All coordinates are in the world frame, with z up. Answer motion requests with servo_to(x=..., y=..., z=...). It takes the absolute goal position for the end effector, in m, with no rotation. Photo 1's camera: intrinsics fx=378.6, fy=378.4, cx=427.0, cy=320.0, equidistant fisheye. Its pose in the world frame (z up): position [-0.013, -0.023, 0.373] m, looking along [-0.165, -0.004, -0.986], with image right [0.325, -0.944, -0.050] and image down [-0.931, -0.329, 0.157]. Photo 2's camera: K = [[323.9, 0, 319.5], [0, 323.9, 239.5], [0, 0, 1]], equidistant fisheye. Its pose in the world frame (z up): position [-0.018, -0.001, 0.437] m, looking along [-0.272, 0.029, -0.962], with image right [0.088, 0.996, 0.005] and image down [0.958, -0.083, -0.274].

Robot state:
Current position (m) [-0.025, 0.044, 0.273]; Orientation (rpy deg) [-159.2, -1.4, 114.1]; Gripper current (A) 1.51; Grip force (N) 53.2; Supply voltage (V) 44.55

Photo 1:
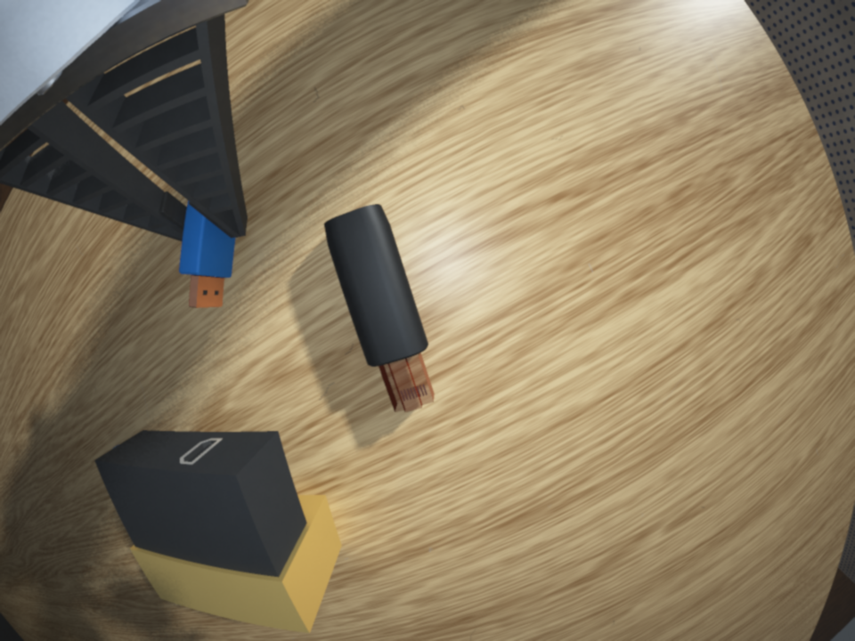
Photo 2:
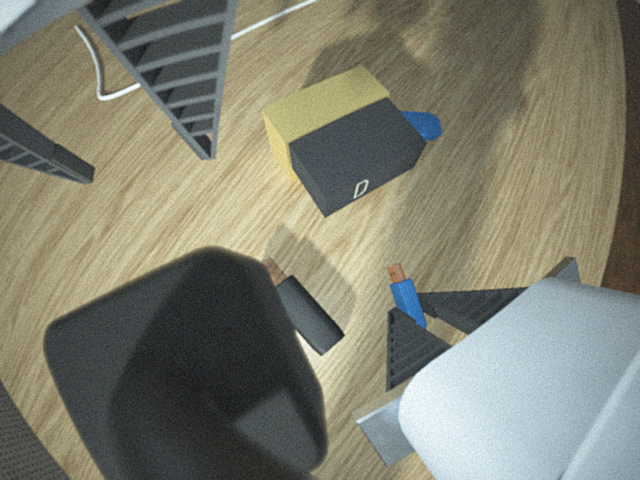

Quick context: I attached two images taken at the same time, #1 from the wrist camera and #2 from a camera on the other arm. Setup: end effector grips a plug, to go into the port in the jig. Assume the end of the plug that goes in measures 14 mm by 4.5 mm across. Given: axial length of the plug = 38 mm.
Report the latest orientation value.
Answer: [-159.2, -1.4, 114.1]
